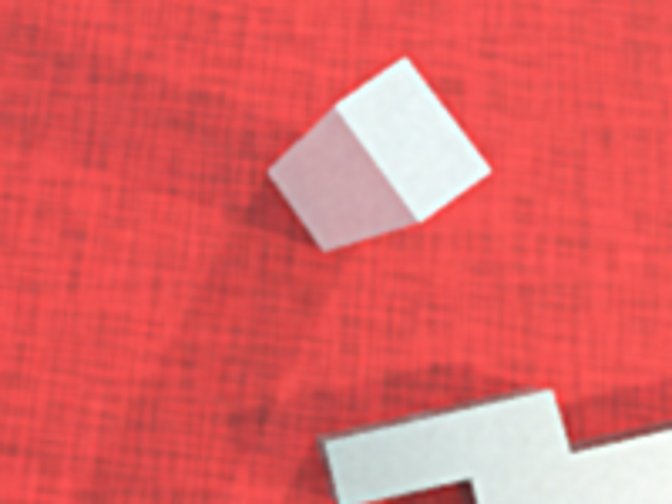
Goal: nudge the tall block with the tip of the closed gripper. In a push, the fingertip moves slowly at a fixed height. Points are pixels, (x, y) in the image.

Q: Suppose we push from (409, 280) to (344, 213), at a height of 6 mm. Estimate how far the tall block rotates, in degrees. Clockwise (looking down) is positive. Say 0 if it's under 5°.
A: 0
